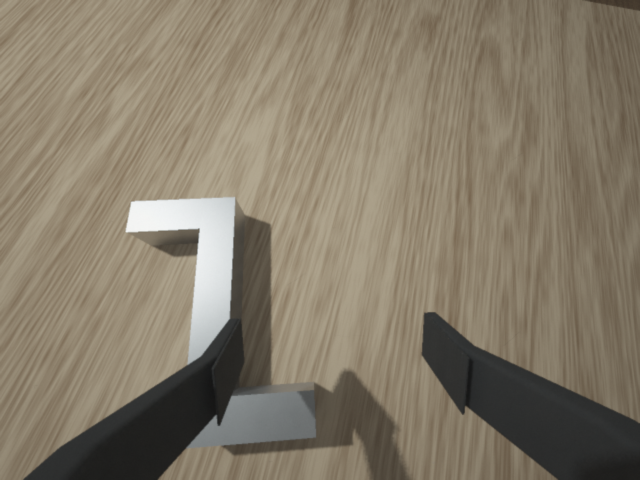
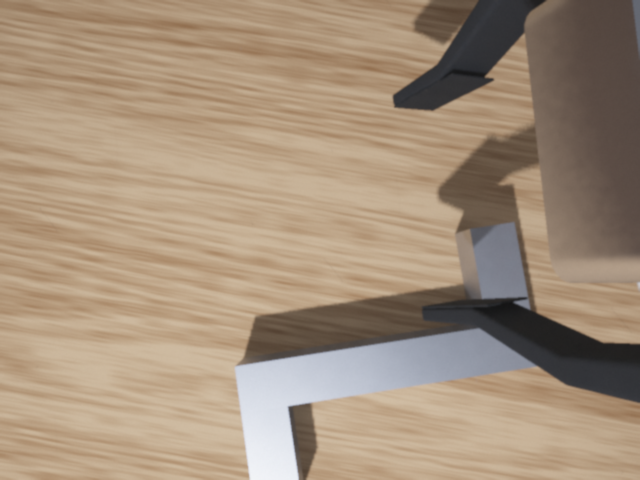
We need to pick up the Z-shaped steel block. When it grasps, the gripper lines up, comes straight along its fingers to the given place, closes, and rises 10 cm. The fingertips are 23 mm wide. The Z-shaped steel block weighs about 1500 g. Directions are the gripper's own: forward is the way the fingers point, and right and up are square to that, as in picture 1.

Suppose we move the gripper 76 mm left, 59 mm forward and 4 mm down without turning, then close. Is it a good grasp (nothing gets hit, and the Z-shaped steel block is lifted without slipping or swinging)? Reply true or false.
true

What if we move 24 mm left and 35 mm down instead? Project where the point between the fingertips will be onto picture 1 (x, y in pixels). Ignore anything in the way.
(287, 401)

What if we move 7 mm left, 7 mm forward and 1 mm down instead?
(319, 331)

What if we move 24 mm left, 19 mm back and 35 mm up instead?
(276, 285)

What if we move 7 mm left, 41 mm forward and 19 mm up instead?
(317, 275)

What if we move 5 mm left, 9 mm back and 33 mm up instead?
(322, 279)

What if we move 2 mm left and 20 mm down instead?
(330, 374)

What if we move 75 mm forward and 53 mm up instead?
(324, 216)

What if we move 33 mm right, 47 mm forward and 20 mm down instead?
(376, 326)
